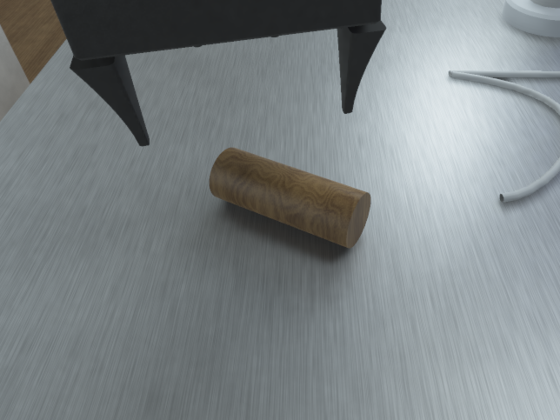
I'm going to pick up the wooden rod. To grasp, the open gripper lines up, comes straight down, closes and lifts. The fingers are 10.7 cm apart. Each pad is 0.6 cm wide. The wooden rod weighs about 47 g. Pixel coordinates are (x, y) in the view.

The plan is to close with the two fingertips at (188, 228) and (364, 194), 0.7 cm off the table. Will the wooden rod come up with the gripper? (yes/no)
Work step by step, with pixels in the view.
Way in: clear.
The fingers overlap it by 2.6 cm from their tips.
They meet a corner or a slope.
That's too steep for friction to hold.
Answer: no
